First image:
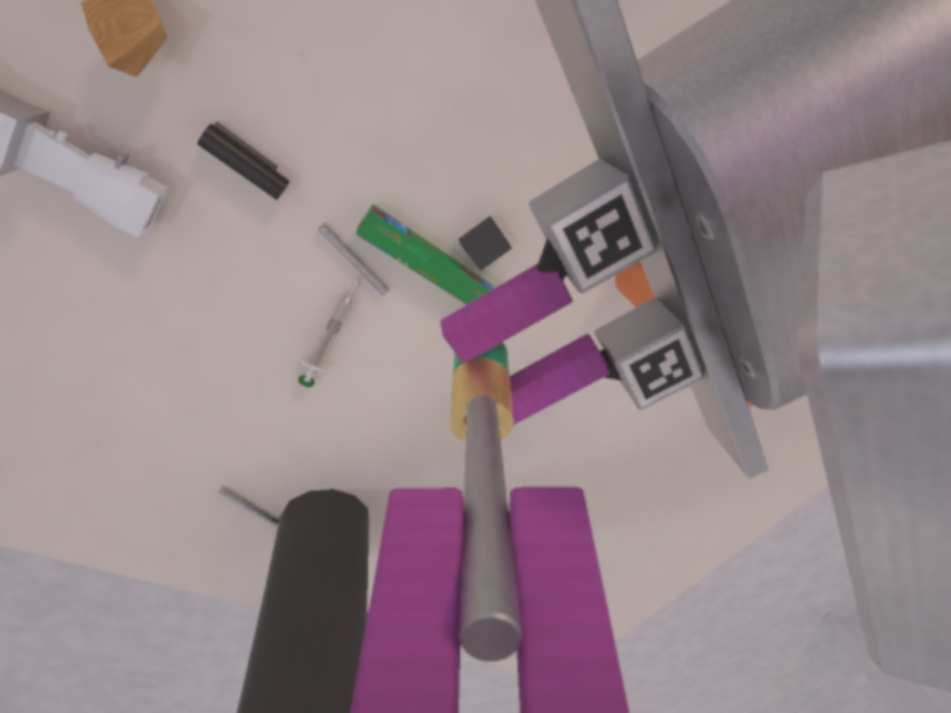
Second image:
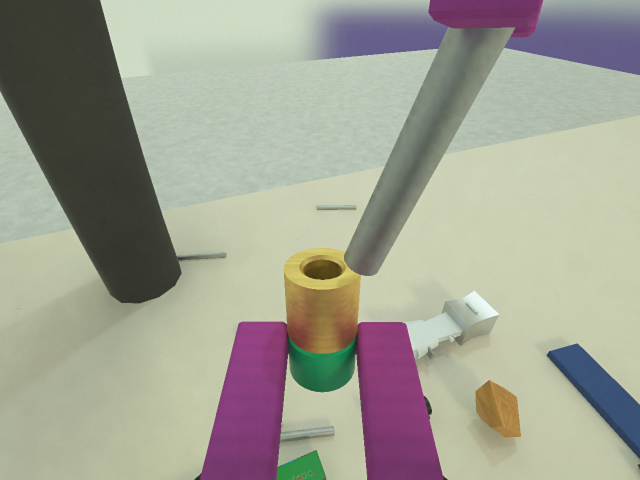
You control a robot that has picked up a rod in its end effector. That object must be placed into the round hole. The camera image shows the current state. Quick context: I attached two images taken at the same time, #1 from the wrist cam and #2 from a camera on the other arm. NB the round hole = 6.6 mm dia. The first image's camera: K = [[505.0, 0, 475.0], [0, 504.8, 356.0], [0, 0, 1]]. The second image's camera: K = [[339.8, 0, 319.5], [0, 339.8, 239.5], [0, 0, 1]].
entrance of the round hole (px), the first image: [481, 423]
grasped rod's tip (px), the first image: [481, 408]
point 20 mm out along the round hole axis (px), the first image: [481, 506]
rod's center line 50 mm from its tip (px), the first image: [489, 614]
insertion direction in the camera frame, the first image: [0.01, -0.61, 0.79]
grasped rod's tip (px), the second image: [360, 263]
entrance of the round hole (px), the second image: [322, 266]
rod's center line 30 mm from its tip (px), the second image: [465, 57]
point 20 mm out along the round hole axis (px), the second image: [322, 146]
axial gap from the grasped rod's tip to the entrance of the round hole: 2.8 mm
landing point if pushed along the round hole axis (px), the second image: [359, 278]
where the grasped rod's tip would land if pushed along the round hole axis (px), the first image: [481, 398]
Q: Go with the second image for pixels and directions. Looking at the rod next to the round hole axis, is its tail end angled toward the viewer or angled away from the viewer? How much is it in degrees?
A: toward, 9°
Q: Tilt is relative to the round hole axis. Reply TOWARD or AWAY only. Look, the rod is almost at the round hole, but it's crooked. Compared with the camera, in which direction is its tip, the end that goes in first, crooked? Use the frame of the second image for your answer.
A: AWAY
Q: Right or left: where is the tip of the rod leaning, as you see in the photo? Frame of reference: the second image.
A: left
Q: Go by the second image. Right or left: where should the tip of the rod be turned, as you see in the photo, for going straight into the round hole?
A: right
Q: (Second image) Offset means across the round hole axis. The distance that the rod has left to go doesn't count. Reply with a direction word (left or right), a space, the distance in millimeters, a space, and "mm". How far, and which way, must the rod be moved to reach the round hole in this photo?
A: left 6.2 mm
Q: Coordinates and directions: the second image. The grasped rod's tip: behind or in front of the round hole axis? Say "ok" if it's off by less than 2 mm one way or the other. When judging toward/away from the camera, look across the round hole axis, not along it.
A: in front
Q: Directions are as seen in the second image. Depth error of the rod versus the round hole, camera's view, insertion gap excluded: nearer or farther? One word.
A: nearer
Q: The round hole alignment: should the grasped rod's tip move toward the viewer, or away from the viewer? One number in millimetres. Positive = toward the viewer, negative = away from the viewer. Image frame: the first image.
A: -6.9
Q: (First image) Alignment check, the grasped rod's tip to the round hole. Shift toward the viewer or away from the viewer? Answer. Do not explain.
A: away
